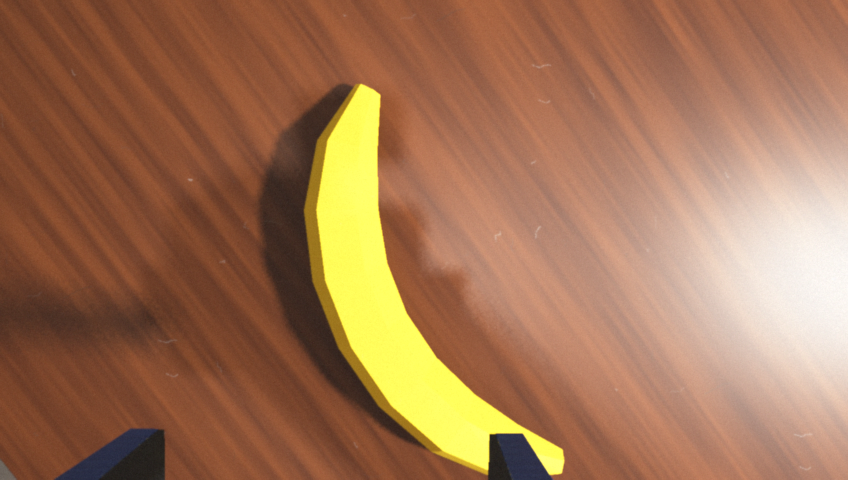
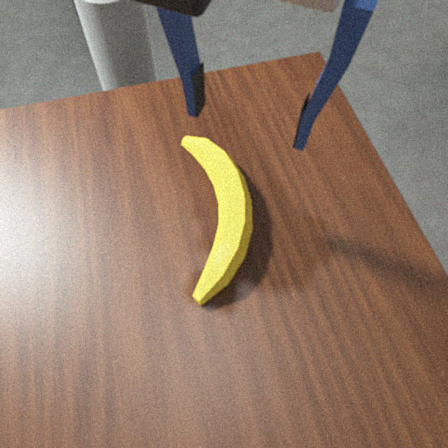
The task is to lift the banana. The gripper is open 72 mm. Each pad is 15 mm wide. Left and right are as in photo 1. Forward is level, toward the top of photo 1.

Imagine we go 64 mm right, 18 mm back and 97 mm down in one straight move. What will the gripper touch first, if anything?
The banana
